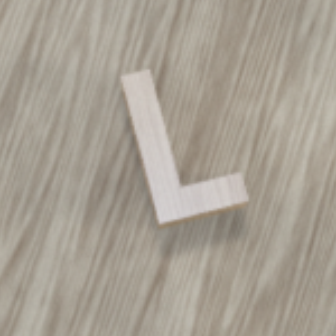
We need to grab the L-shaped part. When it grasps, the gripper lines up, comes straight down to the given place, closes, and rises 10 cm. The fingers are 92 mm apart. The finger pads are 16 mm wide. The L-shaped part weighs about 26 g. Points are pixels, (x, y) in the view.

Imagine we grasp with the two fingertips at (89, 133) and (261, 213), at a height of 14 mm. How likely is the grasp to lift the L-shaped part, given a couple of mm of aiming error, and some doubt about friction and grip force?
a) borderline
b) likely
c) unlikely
b
